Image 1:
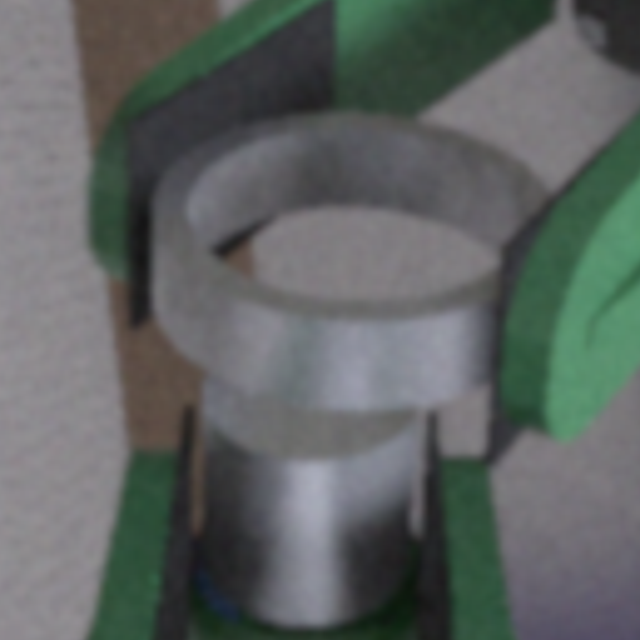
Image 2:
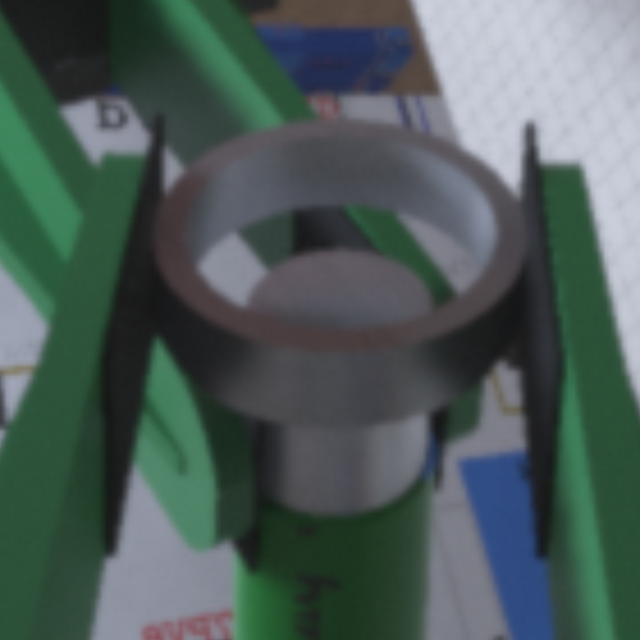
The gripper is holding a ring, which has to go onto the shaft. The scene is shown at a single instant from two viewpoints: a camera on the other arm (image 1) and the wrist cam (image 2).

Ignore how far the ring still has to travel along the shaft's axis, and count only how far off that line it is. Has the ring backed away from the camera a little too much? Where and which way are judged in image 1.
Yes
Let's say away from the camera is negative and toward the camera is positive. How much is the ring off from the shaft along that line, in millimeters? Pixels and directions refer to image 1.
-6 mm
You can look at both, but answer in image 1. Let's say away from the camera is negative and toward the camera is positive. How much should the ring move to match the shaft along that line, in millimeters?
+6 mm
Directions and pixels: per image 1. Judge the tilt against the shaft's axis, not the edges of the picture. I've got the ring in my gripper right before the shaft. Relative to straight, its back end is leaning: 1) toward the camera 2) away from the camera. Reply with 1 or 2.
2
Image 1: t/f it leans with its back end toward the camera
false
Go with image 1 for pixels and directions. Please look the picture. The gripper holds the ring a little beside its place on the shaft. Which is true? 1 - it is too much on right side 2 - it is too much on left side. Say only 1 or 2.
1
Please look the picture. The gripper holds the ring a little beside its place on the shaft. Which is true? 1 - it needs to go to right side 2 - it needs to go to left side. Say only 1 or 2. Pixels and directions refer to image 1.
2
